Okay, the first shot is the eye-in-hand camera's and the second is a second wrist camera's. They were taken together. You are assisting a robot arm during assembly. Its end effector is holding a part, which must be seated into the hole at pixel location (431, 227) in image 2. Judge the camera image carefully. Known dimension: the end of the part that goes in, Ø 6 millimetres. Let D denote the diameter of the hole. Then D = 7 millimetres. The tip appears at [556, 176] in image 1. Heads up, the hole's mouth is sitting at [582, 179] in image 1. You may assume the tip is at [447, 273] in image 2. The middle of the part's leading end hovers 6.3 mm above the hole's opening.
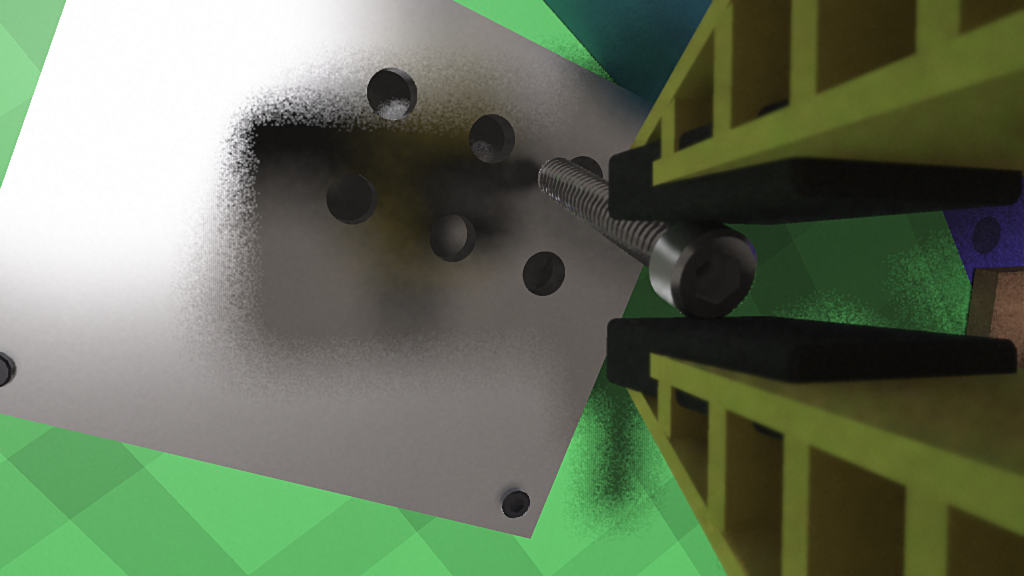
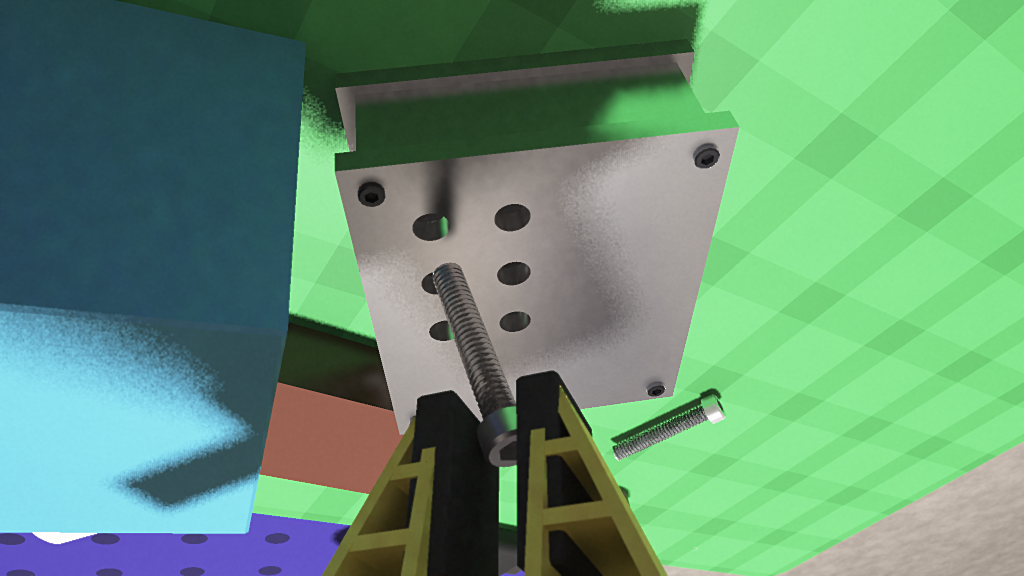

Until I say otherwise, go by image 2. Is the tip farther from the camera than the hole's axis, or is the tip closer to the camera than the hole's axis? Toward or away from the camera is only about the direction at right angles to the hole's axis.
farther

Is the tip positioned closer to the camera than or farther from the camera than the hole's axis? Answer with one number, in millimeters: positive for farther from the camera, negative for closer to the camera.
6.5

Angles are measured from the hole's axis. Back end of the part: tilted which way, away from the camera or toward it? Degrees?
Toward the camera, 3.9°

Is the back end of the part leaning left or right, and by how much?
Right, 9.2°

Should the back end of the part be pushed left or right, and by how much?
Left, 9.2°
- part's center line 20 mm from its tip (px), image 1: [616, 214]
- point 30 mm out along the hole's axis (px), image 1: [686, 193]
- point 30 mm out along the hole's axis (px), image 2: [445, 352]
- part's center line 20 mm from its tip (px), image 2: [475, 348]
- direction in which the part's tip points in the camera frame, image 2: [-0.30, -0.66, 0.69]
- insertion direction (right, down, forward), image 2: [-0.15, -0.73, 0.66]
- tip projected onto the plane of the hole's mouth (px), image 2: [444, 250]
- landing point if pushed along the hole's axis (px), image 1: [540, 174]

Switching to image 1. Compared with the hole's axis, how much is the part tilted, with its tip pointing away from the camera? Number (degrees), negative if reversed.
-1.3
